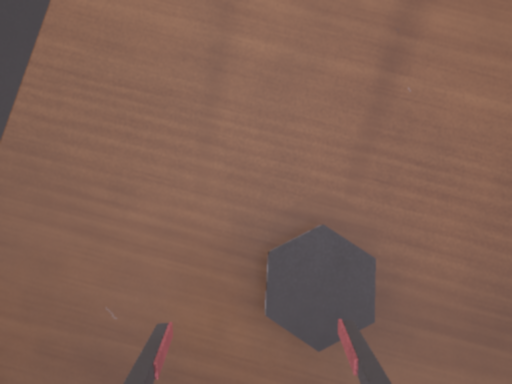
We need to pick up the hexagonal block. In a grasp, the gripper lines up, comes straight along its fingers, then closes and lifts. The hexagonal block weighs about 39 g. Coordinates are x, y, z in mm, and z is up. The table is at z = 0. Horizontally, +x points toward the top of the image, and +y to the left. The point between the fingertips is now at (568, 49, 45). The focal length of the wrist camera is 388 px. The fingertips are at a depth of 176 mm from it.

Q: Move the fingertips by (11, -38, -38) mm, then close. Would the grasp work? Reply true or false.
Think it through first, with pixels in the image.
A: Open fingertips: (255, 292) and (390, 290)
Their height above the table: 8 mm
Way in: clear.
The fingers overlap it by 9 mm from their tips.
Width at the pads: 58 mm
Once gripped, the pads press on it head-on.
Weight: about 39 g
Center of mass: (319, 285)
The pads can hold that.
Answer: true

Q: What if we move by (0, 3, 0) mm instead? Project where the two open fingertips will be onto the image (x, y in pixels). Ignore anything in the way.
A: (166, 328) and (332, 325)

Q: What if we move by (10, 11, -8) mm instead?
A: (153, 302) and (311, 299)
